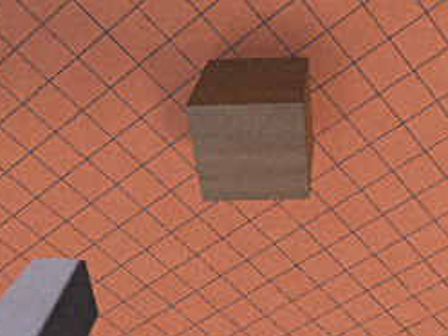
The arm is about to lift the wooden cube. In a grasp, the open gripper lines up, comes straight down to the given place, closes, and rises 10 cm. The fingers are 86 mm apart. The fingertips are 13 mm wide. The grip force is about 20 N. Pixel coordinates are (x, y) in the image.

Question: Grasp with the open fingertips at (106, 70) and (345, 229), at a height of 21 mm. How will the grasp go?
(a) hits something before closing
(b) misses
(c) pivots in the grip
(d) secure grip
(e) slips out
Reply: e
